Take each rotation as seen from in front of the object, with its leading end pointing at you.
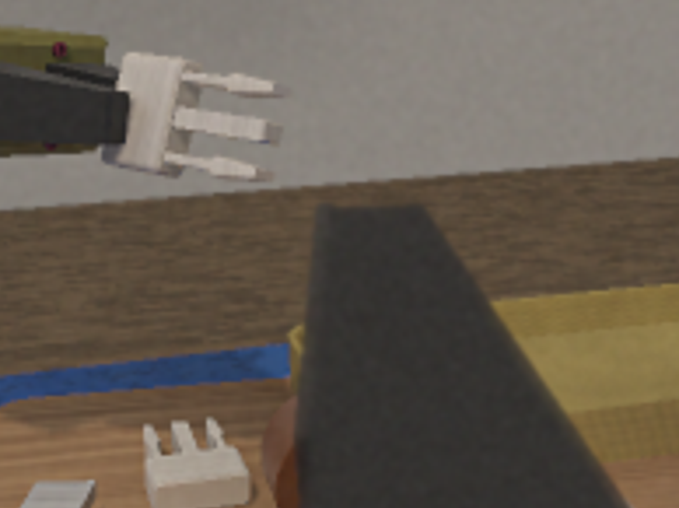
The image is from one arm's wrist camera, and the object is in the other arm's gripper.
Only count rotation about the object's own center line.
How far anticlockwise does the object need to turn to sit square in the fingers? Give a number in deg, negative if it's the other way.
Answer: 11
